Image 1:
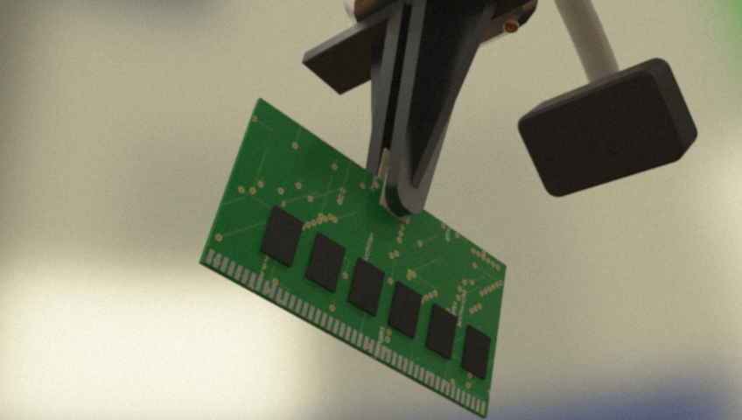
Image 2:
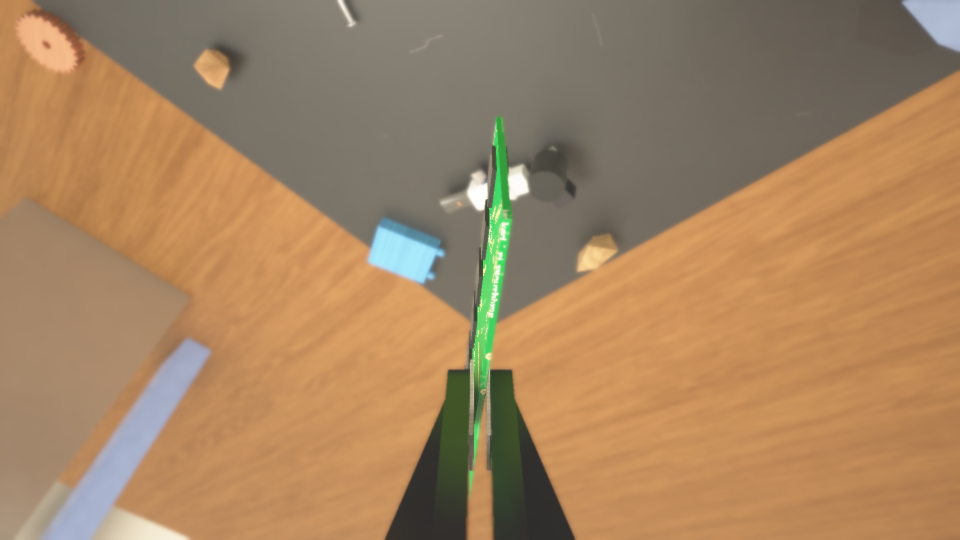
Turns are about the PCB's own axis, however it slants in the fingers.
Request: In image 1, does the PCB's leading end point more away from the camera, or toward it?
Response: Toward

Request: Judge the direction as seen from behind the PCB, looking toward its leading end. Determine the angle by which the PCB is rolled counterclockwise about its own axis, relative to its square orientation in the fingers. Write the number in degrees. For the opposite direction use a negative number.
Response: -6
